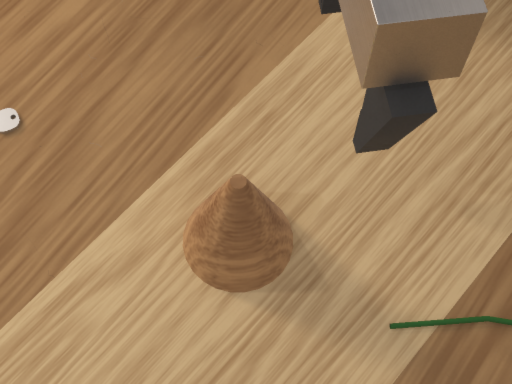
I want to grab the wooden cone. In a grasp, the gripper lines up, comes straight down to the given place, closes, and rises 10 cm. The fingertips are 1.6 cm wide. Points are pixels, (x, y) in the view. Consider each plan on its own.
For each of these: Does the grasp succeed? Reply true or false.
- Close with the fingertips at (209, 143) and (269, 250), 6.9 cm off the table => true
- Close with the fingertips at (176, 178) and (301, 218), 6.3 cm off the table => true
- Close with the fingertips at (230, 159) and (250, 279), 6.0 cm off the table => true
